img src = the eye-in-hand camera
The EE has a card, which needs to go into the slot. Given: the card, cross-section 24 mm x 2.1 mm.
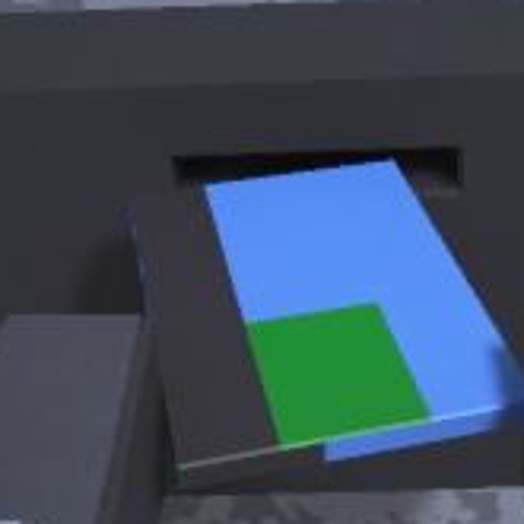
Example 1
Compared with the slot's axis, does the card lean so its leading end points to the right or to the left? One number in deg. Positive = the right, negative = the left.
-14.0

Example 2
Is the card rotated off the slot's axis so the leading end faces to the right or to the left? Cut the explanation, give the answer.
Left

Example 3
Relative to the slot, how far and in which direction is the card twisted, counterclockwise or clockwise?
It's twisted 2.3° clockwise.

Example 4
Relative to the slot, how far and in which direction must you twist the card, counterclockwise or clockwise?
Twist it 2.3° counterclockwise.

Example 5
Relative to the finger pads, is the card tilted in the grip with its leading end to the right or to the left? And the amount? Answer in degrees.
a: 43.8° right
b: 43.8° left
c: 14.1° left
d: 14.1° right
c

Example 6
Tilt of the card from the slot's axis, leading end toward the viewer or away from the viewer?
Away

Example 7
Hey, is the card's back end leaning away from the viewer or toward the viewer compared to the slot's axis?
Toward
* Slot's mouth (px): [314, 176]
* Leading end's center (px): [264, 186]
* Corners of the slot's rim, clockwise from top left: [170, 160], [458, 150], [457, 191], [175, 200]
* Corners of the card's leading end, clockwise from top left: [128, 194], [392, 159], [391, 178], [130, 214]
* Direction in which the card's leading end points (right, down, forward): [-0.24, -0.42, 0.87]
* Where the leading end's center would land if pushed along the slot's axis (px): [265, 168]
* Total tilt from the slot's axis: 14.1°
